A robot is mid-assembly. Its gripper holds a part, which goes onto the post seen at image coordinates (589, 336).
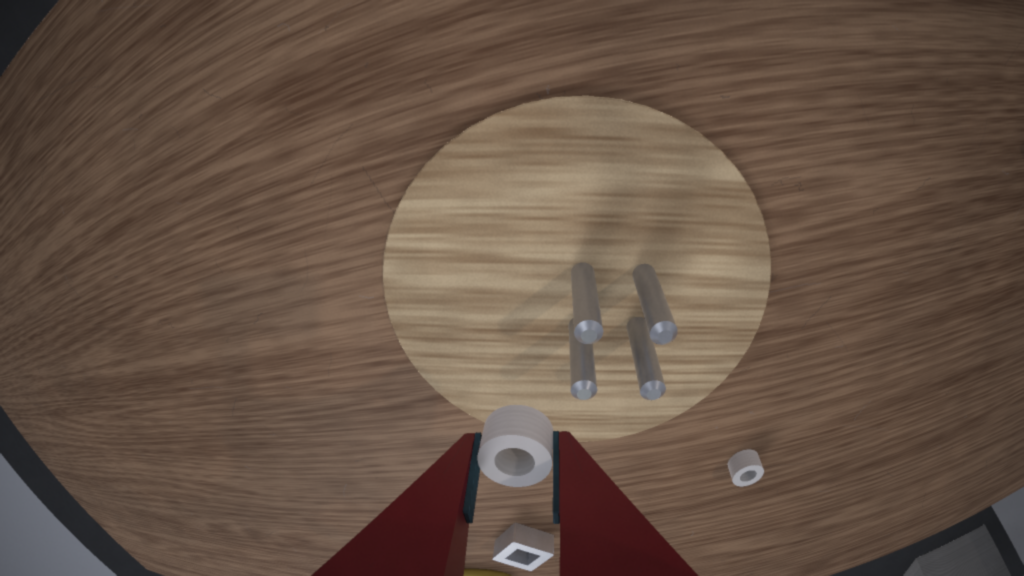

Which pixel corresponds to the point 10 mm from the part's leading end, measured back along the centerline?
(515, 458)
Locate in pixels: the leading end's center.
(518, 430)
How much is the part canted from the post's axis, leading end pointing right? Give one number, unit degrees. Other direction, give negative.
0.7
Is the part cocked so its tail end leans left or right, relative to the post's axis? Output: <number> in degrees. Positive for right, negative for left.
-0.7
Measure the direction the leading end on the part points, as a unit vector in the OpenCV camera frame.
[0.10, -0.41, 0.91]
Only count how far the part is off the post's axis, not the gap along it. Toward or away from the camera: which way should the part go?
Toward the camera
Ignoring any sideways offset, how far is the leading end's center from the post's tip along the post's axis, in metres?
0.0297 m
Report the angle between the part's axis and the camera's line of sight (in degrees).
41.8 deg
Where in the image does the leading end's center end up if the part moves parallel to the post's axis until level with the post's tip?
(525, 359)
